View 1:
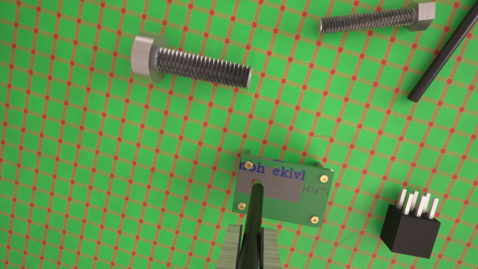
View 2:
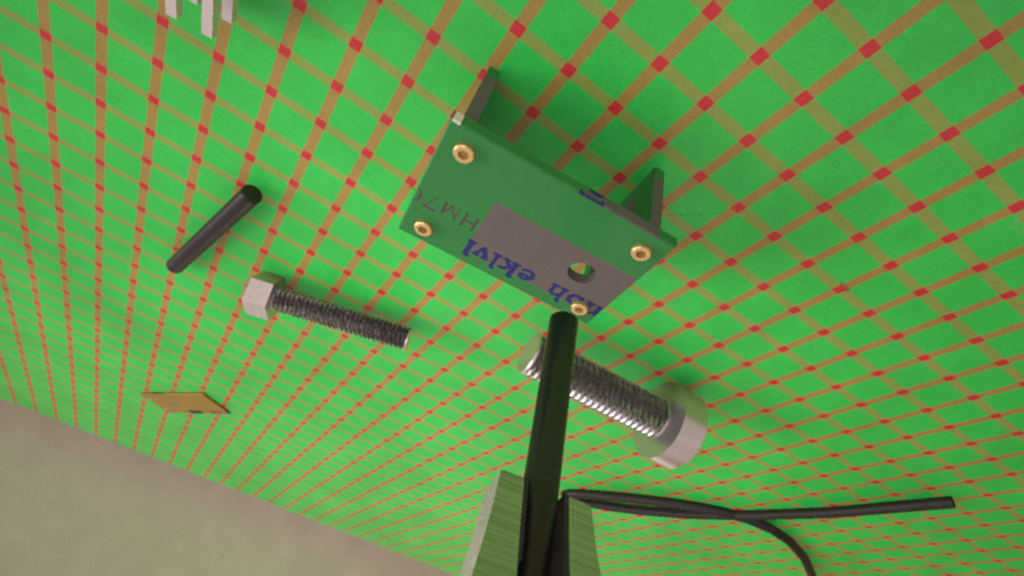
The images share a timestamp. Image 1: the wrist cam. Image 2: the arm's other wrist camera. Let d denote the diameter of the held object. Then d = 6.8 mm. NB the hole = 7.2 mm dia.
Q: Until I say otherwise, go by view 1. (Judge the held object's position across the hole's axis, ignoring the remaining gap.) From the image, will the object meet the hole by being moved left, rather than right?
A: Yes

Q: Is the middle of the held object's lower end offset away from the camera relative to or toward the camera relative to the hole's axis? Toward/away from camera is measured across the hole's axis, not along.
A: Toward

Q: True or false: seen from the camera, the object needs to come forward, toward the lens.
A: False

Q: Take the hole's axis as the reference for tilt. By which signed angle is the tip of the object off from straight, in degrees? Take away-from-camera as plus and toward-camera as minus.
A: -4°

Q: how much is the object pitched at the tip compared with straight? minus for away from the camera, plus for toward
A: +4°
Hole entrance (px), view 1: (256, 184)
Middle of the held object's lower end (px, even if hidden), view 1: (257, 188)
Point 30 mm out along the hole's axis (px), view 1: (254, 206)
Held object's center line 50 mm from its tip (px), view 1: (250, 250)
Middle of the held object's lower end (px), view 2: (564, 319)
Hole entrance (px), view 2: (581, 273)
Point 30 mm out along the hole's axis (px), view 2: (562, 377)
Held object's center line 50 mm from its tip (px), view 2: (533, 543)
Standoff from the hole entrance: 13.4 mm
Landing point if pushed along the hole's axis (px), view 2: (572, 277)
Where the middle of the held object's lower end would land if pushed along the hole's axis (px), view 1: (258, 180)

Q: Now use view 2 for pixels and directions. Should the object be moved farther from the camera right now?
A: No

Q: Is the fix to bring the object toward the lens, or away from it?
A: Toward the lens, 2.2 mm.
